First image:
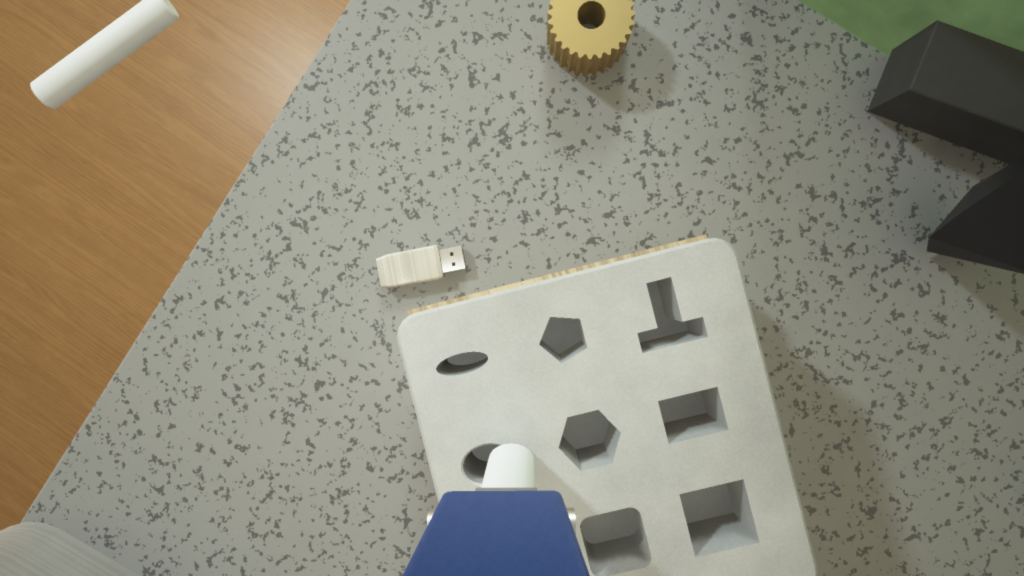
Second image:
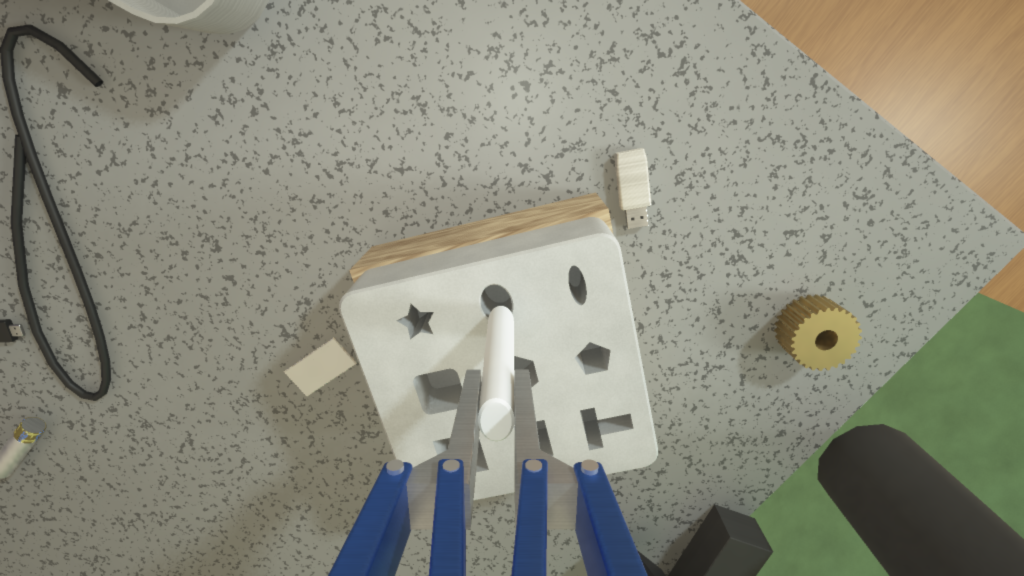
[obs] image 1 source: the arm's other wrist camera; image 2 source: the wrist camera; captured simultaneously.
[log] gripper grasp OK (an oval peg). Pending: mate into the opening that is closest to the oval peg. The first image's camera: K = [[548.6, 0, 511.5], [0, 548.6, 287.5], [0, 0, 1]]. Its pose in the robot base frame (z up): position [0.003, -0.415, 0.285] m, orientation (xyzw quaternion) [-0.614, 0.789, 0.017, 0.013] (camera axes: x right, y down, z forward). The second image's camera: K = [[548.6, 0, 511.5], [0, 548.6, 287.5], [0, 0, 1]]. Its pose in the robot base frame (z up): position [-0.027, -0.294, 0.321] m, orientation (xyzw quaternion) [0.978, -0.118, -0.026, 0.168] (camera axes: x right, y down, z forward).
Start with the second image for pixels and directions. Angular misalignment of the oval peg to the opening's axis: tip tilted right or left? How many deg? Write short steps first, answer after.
Tip at (500,321)
50 mm back along its center line: (498,373)
If it were straight, that would be at (497,372)
The difference has a component of 1.3 px right
At about 2.6 px/mm, that's 1.3 / 2.6 = 0.5 mm
Its rear end leans asin(0.5 / 50) = 1° that way, so its tip points left
=> 1 degree left
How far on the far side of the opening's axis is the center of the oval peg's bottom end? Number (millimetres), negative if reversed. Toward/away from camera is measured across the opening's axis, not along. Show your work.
The second image: tip at (500,321), opening at (496,304)
The first image: tip at (511,459), opening at (487,464)
Let g be the gap along the axis, d the offset away from the second image's camera, and s the offset to the right in the second image
s ≈ 3.0 mm
In the second image it looks 8.0 mm out along the axis: 0.36 g + 0.93 d - 0.01 s = 8.0
In the first image it looks -4.1 mm out along the axis: 0.33 g - 0.16 d - 0.93 s = -4.1
Solving: g = 0.2 mm, d = 8.6 mm
=> 8.6
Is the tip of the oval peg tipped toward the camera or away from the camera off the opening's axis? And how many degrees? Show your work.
If it were straight, the oval peg would be seen about 23° from end-on
It's seen about 23° from end-on
Its rear end leans 23 - 23 = 0°
=> 0 degrees
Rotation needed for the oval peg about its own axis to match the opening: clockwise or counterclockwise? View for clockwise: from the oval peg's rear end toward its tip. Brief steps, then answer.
Across its tip, its midline runs from (490,321) to (511,321)
Matched to the opening, that would run from (490,323) to (511,319)
So it's rolled about 14° clockwise
=> counterclockwise
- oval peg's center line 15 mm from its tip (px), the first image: (509,473)
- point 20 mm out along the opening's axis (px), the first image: (482,484)
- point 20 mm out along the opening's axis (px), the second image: (494,320)
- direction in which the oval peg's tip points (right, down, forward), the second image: [0.00, -0.34, 0.94]
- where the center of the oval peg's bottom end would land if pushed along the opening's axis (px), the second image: (501,321)
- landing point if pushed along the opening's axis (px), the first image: (511,459)
